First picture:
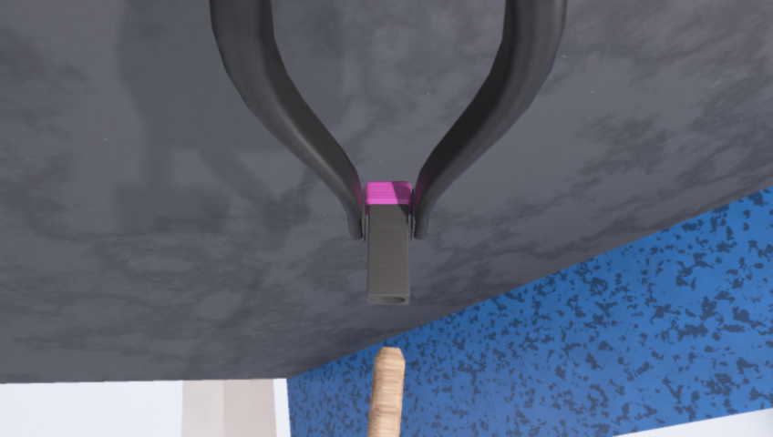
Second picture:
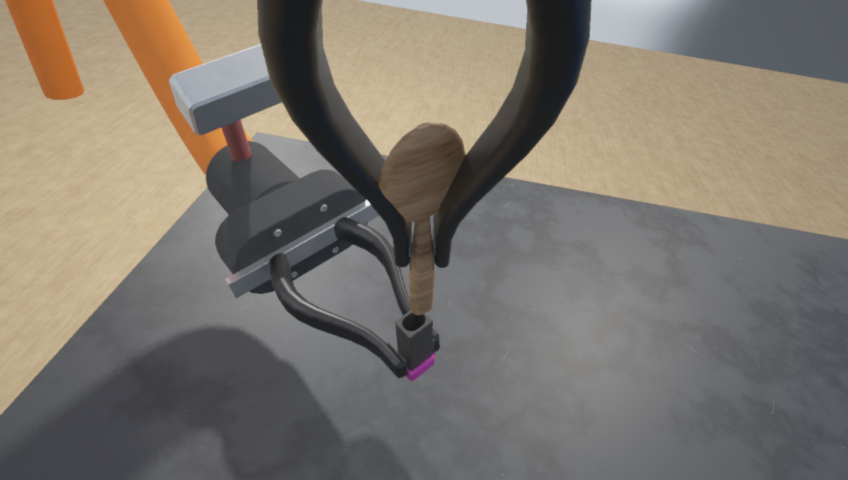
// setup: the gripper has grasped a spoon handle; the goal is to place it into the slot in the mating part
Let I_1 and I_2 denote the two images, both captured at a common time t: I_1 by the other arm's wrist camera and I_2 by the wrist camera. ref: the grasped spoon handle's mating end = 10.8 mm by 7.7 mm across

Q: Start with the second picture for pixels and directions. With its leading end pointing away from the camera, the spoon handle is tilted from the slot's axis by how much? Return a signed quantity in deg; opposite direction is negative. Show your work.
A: Leading end at (421, 309)
50 mm back along its center line: (422, 254)
If it were straight, that would be at (420, 238)
The difference has a component of 15.8 px towards the camera
At about 2.04 px/mm, that's 15.8 / 2.04 = 7.7 mm
Its tail end leans asin(7.7 / 50) = 9° that way, so its leading end points away from the camera
So: 9
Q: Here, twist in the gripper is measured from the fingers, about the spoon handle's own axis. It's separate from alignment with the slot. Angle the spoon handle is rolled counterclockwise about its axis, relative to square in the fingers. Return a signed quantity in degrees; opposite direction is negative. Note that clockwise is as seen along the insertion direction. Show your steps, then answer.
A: Across its leading end, its midline runs from (415, 312) to (427, 306)
Square in the fingers, that would run from (414, 309) to (428, 309)
So it's rolled about 26° counterclockwise
So: 26
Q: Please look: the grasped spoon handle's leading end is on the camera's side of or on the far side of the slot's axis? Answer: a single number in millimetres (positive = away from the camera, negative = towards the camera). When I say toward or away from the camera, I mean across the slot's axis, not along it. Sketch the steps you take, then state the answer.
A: The second picture: leading end at (421, 309), slot at (413, 321)
The first picture: leading end at (390, 347), slot at (388, 300)
Let g be the gap along the axis, d the offset away from the second picture's camera, and s the offset to the right in the second picture
s ≈ 3.8 mm
In the second picture it looks 5.2 mm out along the axis: 0.52 g + 0.86 d - 0.01 s = 5.2
In the first picture it looks 16.6 mm out along the axis: 0.96 g - 0.21 d + 0.17 s = 16.6
Solving: g = 15.9 mm, d = -3.5 mm
So: -3.5
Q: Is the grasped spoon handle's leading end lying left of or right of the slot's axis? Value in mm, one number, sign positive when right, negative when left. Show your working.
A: Leading end at (421, 309), slot at (413, 321)
Gap along the axis ≈ 15.8 mm
Pushed straight in, it lands at (421, 327)
Its miss has a component of 7.8 px right
Scale that way ≈ 2.05 px/mm
Offset = 7.8 / 2.05 = 3.8 mm
So: 3.8
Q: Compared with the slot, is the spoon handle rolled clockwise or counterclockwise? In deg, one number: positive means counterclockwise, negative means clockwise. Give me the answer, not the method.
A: -14
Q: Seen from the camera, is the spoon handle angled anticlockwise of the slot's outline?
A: No
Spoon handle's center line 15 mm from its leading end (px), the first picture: (386, 393)
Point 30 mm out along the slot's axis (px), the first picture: (388, 389)
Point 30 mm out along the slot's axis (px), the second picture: (412, 285)
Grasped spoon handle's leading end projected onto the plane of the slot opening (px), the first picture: (390, 303)
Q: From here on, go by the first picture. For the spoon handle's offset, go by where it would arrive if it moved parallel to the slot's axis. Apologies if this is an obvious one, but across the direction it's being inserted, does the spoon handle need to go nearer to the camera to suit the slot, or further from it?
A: nearer
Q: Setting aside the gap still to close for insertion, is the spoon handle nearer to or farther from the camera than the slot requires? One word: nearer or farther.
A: farther
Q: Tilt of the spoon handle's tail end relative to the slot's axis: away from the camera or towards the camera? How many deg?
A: 7° away
